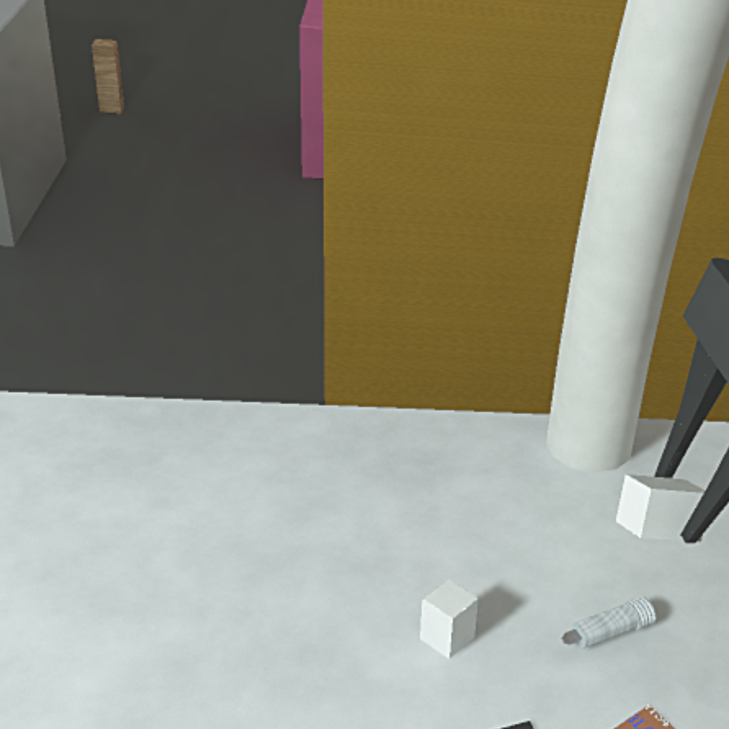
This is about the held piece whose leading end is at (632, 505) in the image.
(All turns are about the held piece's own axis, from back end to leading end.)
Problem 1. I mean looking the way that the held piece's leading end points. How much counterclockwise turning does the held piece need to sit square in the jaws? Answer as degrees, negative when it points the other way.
+25
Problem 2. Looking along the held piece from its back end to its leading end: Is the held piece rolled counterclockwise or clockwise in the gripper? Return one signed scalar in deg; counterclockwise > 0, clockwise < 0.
-25
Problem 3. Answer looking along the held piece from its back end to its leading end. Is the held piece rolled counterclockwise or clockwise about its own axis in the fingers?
Clockwise
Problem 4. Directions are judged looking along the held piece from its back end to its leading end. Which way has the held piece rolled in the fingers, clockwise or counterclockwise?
Clockwise
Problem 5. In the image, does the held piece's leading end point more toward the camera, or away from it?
Toward
